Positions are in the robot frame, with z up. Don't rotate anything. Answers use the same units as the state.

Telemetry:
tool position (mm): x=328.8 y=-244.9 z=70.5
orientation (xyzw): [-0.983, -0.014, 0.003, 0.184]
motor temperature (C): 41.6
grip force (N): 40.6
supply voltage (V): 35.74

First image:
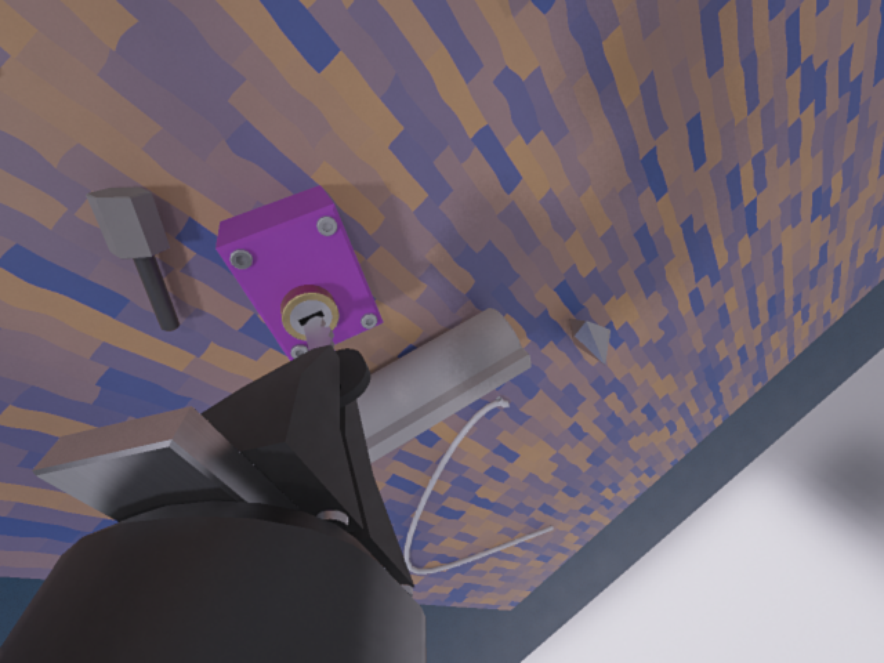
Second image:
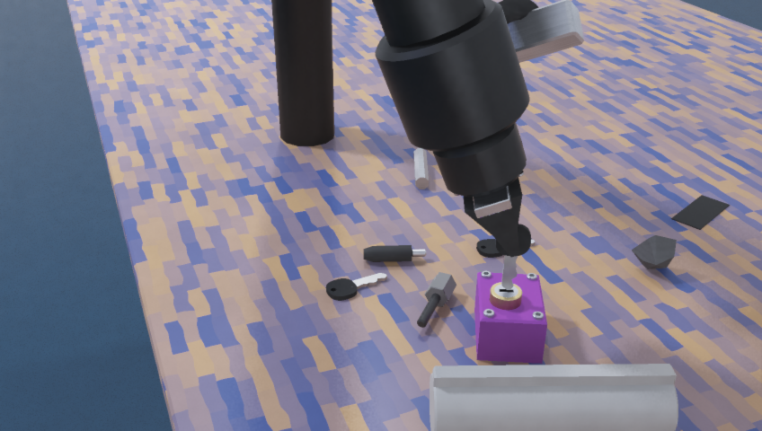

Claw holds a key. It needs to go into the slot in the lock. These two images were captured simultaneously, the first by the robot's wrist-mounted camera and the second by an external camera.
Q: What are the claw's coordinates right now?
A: x=328.8 y=-244.9 z=70.5
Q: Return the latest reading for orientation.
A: [-0.983, -0.014, 0.003, 0.184]
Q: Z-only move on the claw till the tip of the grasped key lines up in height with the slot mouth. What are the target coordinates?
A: x=328.8 y=-244.9 z=68.6
